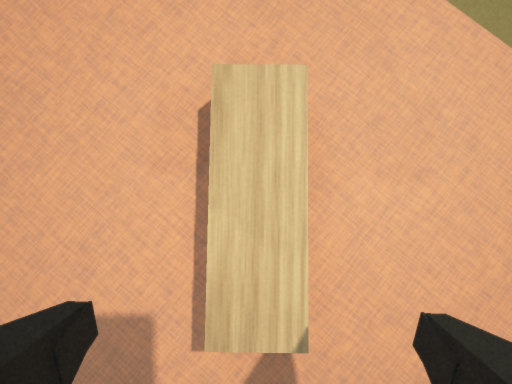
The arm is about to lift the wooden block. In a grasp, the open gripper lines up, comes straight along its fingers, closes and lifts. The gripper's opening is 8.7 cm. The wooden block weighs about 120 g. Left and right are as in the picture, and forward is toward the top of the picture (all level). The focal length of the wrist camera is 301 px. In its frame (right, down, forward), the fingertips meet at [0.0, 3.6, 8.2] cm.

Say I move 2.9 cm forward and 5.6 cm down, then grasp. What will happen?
It's held firmly, and lifts cleanly.

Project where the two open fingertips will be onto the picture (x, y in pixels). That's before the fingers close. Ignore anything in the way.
[163, 213] and [349, 219]

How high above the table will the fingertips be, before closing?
3.1 cm
